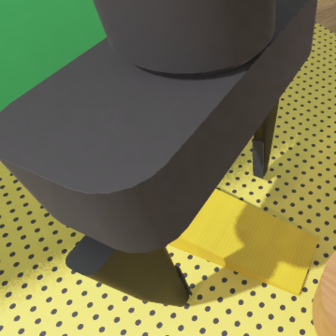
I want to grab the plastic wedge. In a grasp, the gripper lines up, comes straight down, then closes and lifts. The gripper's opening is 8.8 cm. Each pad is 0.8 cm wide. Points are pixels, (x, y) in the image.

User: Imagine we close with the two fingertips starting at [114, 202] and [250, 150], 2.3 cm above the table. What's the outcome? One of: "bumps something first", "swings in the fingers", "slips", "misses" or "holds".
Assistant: misses
